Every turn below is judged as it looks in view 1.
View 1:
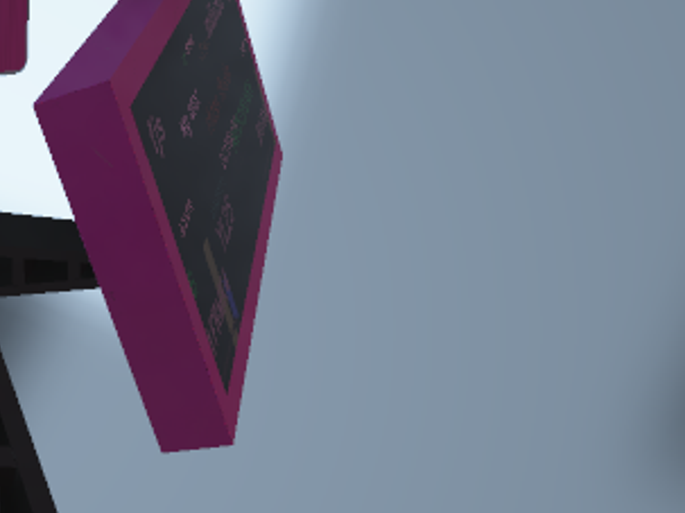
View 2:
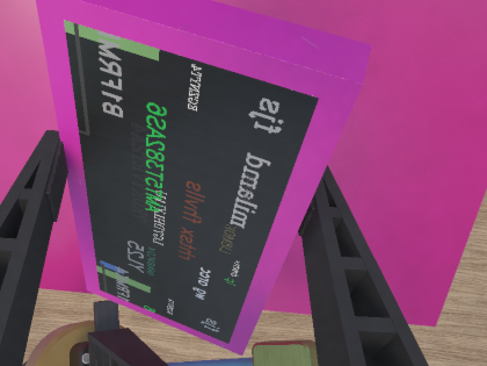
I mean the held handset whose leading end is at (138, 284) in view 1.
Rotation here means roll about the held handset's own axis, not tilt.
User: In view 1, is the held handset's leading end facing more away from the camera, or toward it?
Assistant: Toward
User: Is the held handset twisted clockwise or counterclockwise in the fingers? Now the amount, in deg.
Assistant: Counterclockwise, 20°
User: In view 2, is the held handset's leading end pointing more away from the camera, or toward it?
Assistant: Away
